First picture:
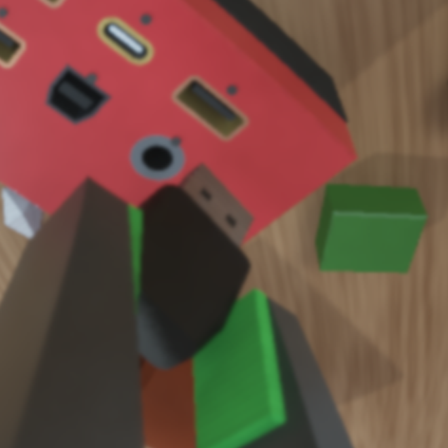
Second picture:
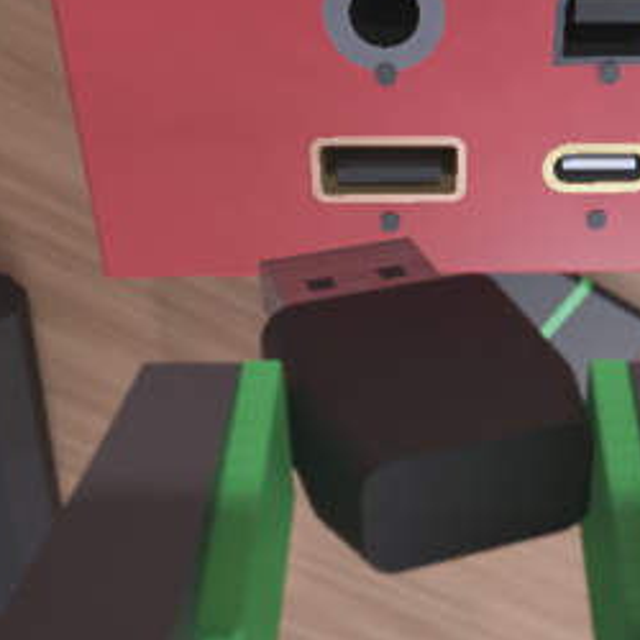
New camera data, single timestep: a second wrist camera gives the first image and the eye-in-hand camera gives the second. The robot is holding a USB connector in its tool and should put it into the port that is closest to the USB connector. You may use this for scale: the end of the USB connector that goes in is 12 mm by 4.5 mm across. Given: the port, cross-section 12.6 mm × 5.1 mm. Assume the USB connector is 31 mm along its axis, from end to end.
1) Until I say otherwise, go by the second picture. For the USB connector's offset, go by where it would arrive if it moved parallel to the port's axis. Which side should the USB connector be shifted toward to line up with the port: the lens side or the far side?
the far side
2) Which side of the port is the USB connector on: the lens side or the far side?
the lens side
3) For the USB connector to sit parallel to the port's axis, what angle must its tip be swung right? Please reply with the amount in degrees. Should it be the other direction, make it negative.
17.7
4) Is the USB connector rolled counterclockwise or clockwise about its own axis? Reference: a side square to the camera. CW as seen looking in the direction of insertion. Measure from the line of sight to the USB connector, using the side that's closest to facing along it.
Clockwise
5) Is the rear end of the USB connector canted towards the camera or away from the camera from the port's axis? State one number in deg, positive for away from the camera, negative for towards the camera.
-7.9
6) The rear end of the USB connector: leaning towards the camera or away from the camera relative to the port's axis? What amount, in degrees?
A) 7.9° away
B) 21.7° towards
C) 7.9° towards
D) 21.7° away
C
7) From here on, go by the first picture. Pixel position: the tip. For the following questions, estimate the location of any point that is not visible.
[219, 197]
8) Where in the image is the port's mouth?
[210, 108]
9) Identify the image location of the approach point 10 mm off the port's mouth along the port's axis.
[210, 139]
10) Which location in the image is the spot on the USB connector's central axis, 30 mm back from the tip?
[142, 320]
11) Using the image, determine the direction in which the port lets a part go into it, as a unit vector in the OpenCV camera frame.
[0.04, -0.67, 0.74]
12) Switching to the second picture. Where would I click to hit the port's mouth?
[388, 169]
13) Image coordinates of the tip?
[337, 273]
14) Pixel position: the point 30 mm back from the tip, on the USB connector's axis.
[479, 493]
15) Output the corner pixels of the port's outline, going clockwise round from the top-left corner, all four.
[318, 144], [457, 143], [457, 193], [321, 195]
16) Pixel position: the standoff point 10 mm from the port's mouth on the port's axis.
[387, 224]
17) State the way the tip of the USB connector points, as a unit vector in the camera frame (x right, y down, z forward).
[-0.35, -0.47, 0.81]
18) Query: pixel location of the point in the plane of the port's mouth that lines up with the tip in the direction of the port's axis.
[347, 152]
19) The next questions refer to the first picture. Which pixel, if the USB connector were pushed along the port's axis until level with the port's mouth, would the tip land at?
[218, 127]
